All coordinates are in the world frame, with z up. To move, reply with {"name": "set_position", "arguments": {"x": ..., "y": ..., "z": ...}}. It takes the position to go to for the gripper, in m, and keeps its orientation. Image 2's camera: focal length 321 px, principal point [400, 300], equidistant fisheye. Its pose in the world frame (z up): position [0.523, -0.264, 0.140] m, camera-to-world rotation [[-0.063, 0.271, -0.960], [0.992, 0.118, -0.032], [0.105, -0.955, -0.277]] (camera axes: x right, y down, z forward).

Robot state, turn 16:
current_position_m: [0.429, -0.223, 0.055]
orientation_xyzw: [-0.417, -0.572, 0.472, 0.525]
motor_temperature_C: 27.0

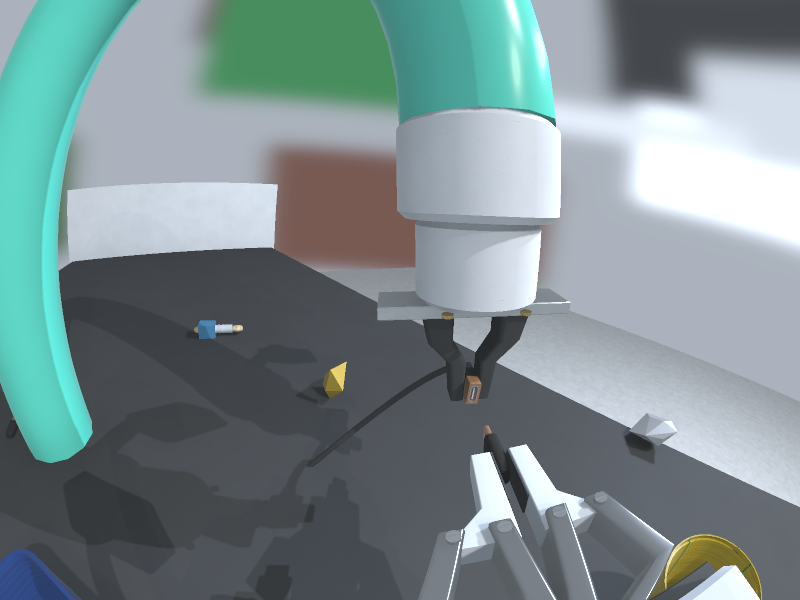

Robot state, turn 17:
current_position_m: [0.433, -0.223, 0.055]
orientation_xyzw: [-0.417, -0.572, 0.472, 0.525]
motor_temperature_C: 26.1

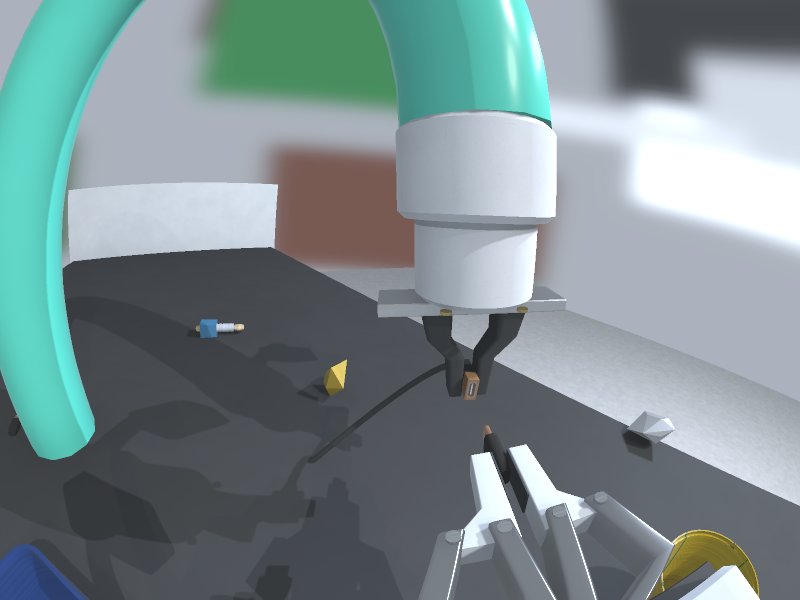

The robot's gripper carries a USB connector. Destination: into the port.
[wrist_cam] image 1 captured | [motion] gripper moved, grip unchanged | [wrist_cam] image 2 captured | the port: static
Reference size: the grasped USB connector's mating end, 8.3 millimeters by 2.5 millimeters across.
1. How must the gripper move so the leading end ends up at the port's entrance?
{"name": "set_position", "arguments": {"x": 0.404, "y": -0.226, "z": 0.059}}
